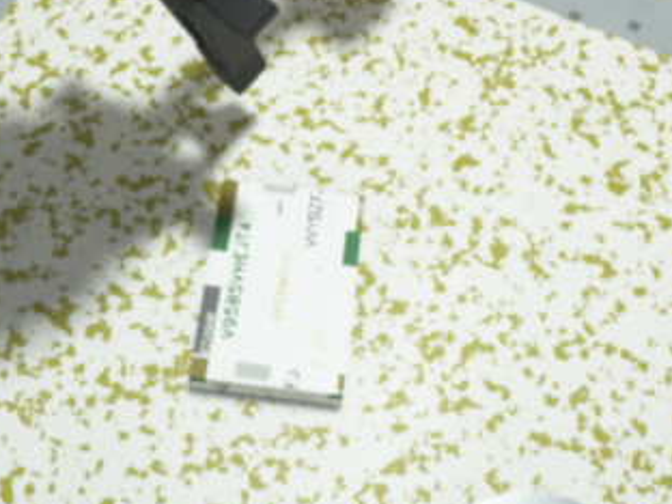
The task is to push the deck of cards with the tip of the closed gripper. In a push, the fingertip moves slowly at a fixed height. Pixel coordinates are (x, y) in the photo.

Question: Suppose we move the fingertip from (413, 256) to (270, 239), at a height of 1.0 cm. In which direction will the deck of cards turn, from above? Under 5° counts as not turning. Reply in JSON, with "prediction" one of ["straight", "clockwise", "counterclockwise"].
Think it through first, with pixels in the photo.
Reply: In the photo, it goes mostly left.
The center of mass is at (280, 289).
The push's line passes above the center of mass.
Pushing left, above the center of mass, turns it counterclockwise.
Answer: {"prediction": "counterclockwise"}
